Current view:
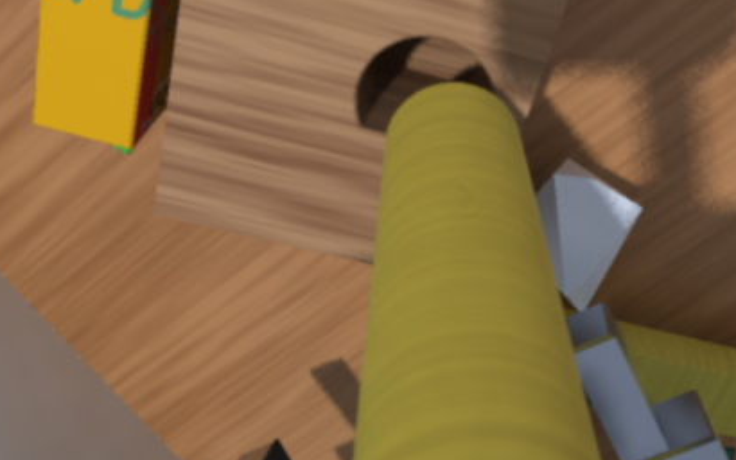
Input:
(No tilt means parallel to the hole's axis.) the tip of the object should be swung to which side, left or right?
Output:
right
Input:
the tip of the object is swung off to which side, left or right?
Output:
left
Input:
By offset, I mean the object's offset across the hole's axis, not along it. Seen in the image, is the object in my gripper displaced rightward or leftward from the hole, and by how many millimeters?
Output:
Rightward, 6.2 mm
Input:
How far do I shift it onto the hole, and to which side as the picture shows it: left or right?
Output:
6.2 mm to the left
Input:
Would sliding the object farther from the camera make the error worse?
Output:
Yes
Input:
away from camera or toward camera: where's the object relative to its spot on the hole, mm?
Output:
away from camera, 4.7 mm
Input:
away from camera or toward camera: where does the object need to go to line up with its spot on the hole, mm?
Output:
toward camera, 4.7 mm
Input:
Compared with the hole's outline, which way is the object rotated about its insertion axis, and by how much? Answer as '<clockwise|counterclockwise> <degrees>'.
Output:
counterclockwise 18
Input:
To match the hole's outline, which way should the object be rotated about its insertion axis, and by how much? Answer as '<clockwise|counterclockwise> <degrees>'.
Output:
clockwise 18
